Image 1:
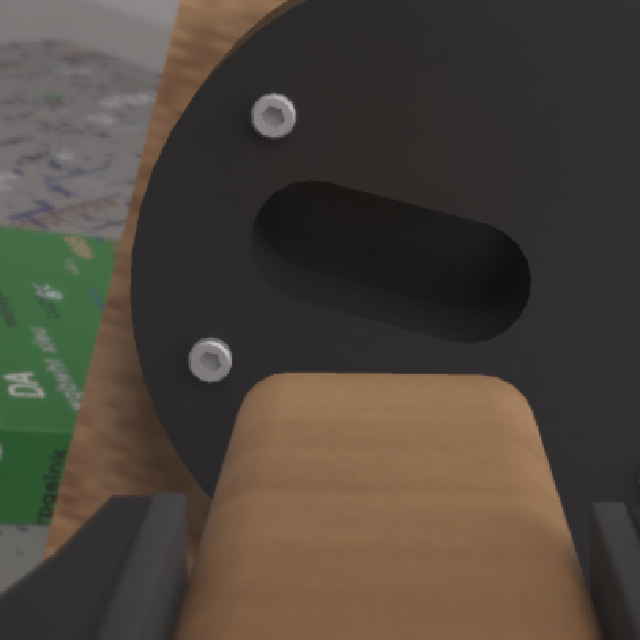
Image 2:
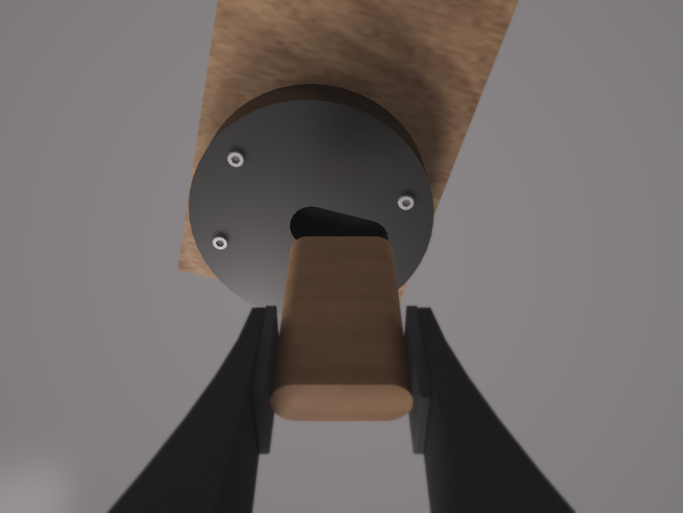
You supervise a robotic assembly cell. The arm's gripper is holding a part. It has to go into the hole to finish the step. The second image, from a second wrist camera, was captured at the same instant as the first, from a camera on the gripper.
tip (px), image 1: [384, 426]
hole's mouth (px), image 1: [390, 262]
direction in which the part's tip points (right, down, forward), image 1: [0.08, -0.08, 0.99]
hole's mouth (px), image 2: [339, 233]
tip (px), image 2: [341, 252]
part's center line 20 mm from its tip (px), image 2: [341, 302]
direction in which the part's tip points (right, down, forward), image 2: [0.00, -0.56, 0.83]
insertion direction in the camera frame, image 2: [0.01, -0.51, 0.86]
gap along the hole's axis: 23.8 mm
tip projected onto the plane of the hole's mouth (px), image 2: [342, 210]
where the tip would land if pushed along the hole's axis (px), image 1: [381, 332]
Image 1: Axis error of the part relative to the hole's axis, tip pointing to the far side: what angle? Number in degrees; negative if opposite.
3
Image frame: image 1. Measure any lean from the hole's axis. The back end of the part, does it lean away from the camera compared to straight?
No
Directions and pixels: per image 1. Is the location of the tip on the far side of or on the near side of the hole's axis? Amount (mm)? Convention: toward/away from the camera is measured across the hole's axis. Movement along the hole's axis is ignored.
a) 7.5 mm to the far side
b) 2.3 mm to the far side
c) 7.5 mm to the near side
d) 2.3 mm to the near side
a
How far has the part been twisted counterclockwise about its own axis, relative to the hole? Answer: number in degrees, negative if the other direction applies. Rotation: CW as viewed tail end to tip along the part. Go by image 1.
15
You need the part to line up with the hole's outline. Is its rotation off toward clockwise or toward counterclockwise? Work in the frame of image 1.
It's off toward counterclockwise.
